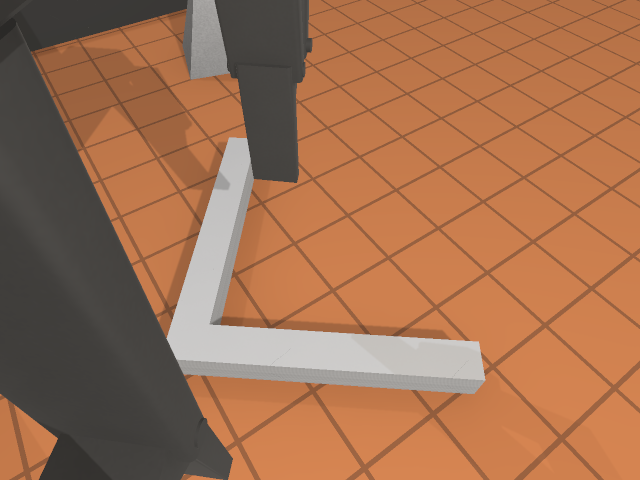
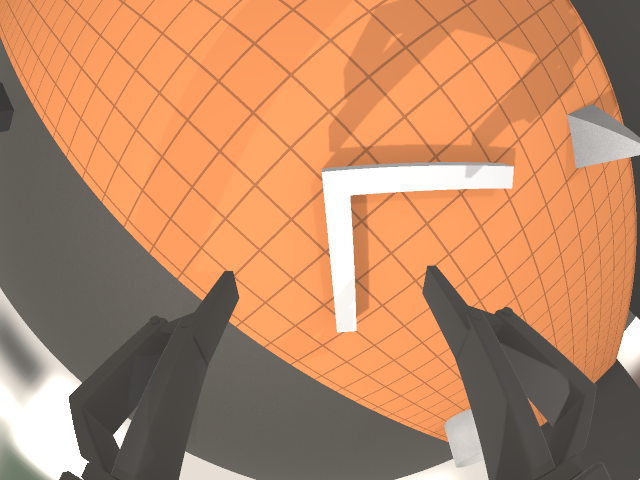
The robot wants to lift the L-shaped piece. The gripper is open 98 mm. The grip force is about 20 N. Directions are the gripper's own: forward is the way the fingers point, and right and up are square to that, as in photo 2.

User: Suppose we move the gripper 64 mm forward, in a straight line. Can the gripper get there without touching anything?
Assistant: Yes

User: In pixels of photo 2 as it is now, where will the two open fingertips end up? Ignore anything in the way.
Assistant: (262, 237) and (395, 233)

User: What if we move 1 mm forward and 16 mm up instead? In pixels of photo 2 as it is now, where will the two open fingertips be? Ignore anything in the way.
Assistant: (230, 256) and (428, 251)

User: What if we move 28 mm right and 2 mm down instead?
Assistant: (288, 289) and (468, 280)
